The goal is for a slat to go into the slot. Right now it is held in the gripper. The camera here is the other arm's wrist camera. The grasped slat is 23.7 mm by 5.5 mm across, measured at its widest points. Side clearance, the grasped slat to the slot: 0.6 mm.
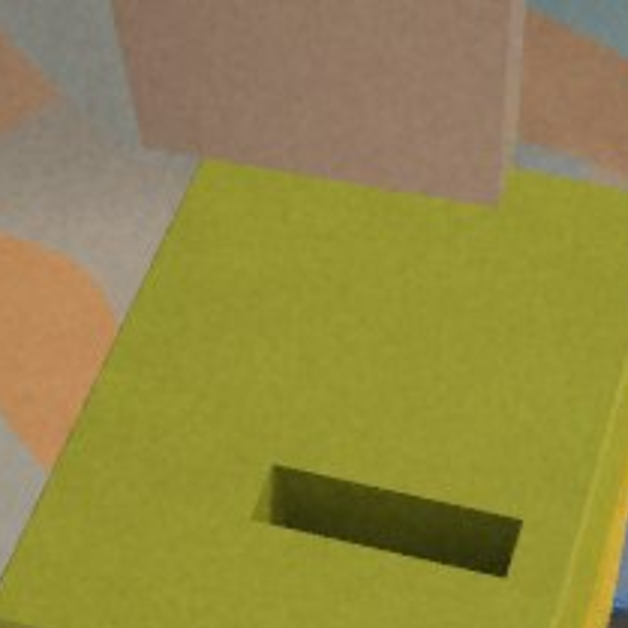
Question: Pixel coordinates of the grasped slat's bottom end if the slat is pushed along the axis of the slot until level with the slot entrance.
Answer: (373, 516)
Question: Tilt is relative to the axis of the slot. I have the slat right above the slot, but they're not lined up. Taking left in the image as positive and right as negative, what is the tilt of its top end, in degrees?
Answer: -2°
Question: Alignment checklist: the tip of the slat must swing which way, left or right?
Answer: right
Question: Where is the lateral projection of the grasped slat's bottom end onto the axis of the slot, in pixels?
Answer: (348, 154)
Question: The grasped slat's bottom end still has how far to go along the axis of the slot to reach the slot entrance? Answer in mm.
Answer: 43.4 mm
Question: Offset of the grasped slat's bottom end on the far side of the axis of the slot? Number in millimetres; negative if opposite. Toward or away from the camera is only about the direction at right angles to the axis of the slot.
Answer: 0.5
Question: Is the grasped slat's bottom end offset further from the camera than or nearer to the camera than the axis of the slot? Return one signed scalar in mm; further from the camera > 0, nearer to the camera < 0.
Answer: 0.5
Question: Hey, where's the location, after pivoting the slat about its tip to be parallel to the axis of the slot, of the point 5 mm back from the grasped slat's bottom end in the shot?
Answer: (321, 86)
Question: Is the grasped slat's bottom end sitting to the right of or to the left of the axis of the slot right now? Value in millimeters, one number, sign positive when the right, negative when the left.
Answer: -1.2
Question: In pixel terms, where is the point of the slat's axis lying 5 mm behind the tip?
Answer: (324, 85)
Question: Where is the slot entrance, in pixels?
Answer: (386, 519)
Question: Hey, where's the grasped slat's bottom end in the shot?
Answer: (329, 150)
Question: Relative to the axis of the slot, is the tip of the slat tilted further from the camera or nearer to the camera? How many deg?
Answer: nearer, 1°
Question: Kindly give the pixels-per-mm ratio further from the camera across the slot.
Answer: 9.0
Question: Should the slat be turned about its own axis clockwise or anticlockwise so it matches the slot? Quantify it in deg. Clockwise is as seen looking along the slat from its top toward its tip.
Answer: clockwise, 3°
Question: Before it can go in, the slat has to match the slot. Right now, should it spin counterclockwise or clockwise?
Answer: clockwise
